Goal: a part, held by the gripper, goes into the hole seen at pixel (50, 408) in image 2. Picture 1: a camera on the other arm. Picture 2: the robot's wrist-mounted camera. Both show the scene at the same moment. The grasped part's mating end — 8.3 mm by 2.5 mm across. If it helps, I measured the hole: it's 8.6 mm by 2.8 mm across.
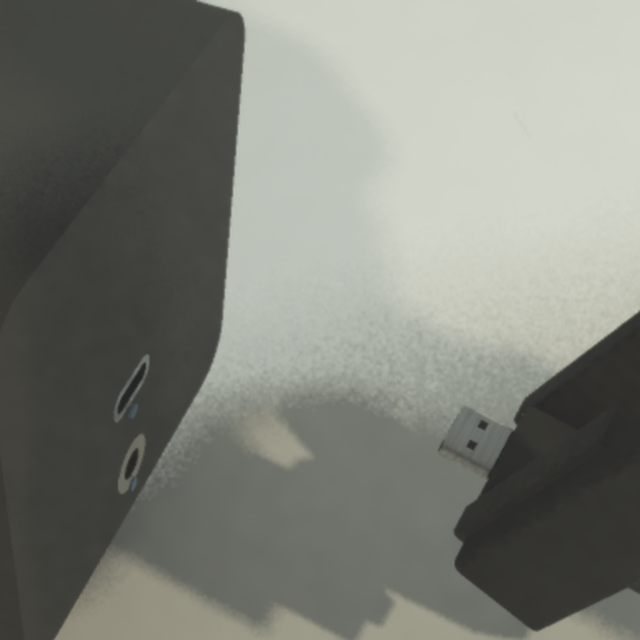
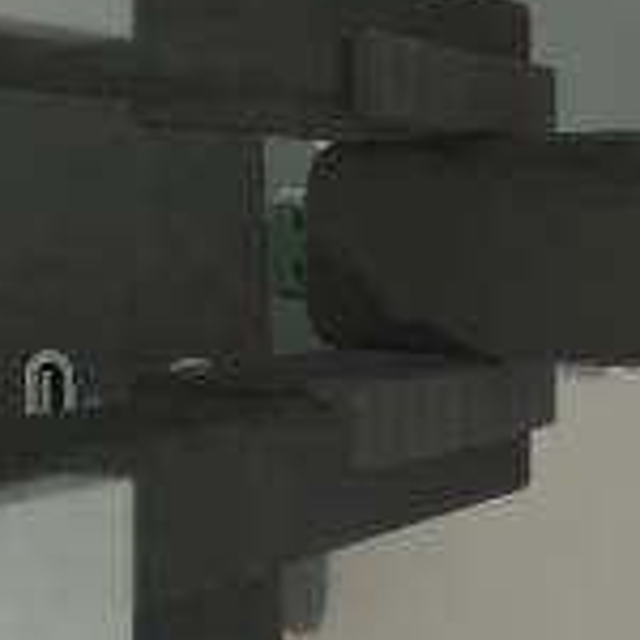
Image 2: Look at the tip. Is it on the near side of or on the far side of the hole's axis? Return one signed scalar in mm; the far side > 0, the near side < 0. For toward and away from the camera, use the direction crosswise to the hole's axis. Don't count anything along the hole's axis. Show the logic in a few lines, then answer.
Image 2: tip at x=282, y=244, hole at x=50, y=408
Image 1: tip at x=450, y=428, hole at x=131, y=388
Let g be the gap along the axis, d the offset away from image 2's camera, and s the offset downward in image 2
s ≈ -10.9 mm
In image 2 it looks 17.7 mm out along the axis: 0.45 g + 0.89 d + 0.07 s = 17.7
In image 1 it looks 38.8 mm out along the axis: 0.96 g + 0.24 d - 0.16 s = 38.8
Solving: g = 38.2 mm, d = 1.4 mm
Answer: 1.4

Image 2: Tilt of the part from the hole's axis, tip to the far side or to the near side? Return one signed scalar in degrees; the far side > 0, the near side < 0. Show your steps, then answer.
If it were straight, the part would be seen about 34° from end-on
It's seen about 40° from end-on
Its back end leans 40 - 34 = 6° to the far side, so its tip points to the near side
Answer: -6

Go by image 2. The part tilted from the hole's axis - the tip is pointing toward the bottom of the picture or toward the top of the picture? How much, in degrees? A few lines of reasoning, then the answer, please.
Tip at x=282, y=244
30 mm back along its center line: x=584, y=248
If it were straight, that would be at x=547, y=194
The difference has a component of 56.9 px toward the bottom of the picture
At about 15.62 px/mm, that's 56.9 / 15.62 = 3.6 mm
Its back end leans asin(3.6 / 30) = 7° that way, so its tip points toward the top of the picture
Answer: 7 deg up

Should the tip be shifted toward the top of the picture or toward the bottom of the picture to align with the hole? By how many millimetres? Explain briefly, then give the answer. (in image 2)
Tip at x=282, y=244, hole at x=50, y=408
Gap along the axis ≈ 38.2 mm
Pushed straight in, it lands at x=50, y=288
Its miss has a component of 118.2 px toward the top of the picture
Scale that way ≈ 10.87 px/mm
Offset = 118.2 / 10.87 = 10.9 mm
Answer: 10.9 mm down

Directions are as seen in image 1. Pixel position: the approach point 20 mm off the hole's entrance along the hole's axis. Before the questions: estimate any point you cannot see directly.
x=282, y=440

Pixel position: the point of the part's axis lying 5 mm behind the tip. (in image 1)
x=486, y=447

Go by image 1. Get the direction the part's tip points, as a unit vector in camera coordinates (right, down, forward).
[-0.87, -0.47, 0.16]

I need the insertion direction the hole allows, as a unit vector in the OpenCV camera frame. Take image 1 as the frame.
[-0.93, -0.33, 0.19]

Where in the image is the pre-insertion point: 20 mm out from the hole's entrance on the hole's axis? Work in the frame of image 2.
x=161, y=399

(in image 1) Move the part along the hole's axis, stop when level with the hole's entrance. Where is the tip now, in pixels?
x=167, y=333
